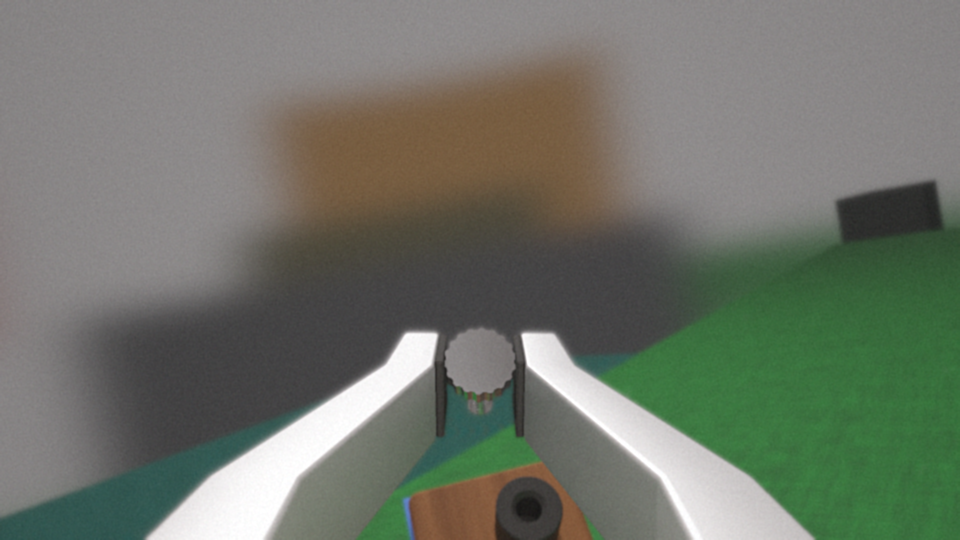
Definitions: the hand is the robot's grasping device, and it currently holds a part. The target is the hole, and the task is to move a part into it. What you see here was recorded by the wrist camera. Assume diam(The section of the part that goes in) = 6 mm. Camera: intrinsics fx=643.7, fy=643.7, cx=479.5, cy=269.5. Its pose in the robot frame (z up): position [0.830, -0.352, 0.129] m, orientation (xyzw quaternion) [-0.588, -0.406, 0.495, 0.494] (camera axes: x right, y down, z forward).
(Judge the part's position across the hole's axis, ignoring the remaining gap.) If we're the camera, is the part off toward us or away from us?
away from us
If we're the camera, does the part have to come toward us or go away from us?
toward us
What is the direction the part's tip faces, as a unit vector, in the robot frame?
[-0.84, 0.05, -0.54]
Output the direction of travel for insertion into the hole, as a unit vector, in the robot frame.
[-0.72, 0.00, -0.70]
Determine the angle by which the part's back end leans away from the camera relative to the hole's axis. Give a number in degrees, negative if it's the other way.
-11.7
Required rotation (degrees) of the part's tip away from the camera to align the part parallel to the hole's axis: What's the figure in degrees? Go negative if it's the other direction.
-11.7
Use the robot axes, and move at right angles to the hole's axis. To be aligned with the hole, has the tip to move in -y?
No
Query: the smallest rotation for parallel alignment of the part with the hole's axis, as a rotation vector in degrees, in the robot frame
[-2, -11, 2]
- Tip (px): [480, 403]
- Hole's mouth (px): [529, 507]
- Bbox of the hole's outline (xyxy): [516, 494, 542, 520]
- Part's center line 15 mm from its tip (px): [480, 378]
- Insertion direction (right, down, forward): [0.00, 0.69, 0.72]
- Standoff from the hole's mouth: 41.9 mm
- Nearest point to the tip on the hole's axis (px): [540, 427]
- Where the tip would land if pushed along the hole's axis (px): [479, 485]
